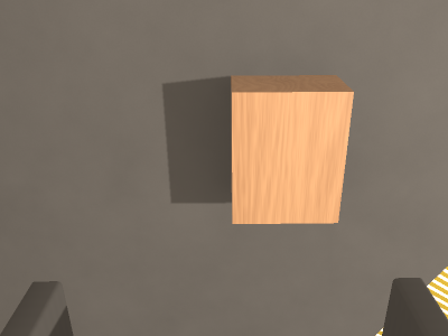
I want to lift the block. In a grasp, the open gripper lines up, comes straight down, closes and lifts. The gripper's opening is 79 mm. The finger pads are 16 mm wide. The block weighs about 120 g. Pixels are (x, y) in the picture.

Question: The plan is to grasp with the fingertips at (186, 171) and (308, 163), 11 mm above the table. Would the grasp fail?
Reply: Yes.
